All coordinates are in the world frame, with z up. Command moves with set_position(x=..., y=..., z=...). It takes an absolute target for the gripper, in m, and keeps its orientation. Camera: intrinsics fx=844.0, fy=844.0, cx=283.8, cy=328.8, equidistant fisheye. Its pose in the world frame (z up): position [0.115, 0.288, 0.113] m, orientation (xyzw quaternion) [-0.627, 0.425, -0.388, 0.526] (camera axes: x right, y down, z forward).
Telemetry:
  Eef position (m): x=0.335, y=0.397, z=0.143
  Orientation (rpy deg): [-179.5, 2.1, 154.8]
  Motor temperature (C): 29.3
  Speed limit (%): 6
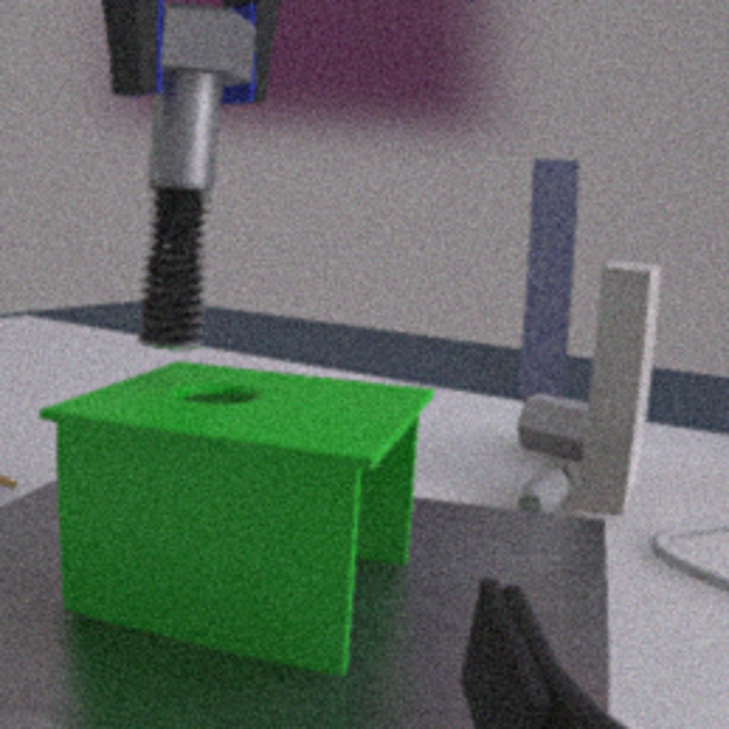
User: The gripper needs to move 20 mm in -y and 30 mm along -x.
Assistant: set_position(x=0.305, y=0.377, z=0.143)
